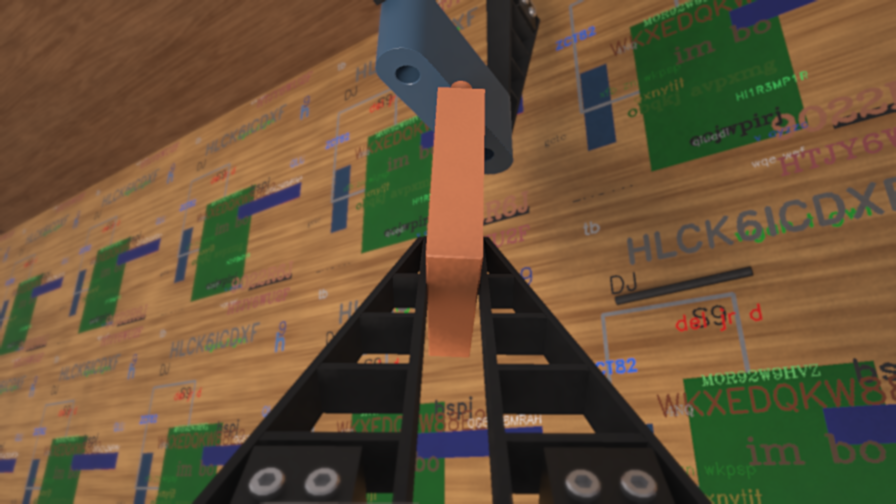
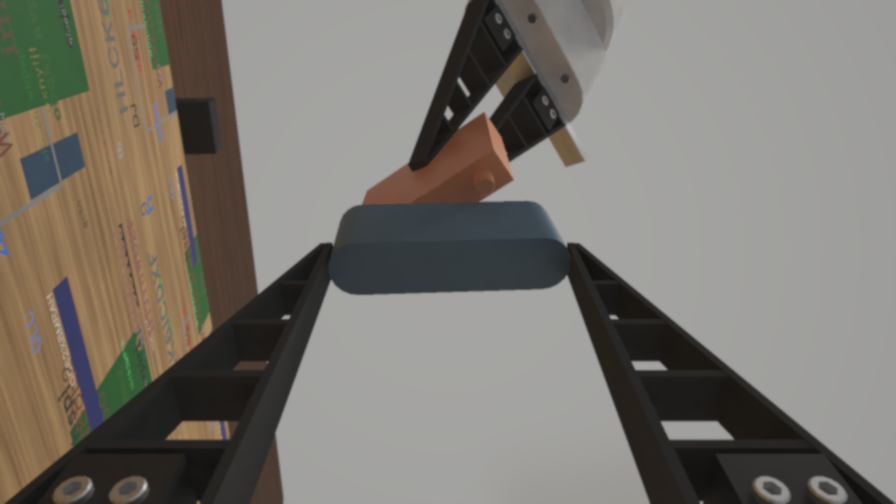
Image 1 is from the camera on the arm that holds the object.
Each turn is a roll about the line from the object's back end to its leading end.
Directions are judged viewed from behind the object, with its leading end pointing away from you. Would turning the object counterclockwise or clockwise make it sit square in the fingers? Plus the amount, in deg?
counterclockwise, 1°

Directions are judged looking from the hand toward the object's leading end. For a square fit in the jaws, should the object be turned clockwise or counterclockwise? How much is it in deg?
counterclockwise, 1°

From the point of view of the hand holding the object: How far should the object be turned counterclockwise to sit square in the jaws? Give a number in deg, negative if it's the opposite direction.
1
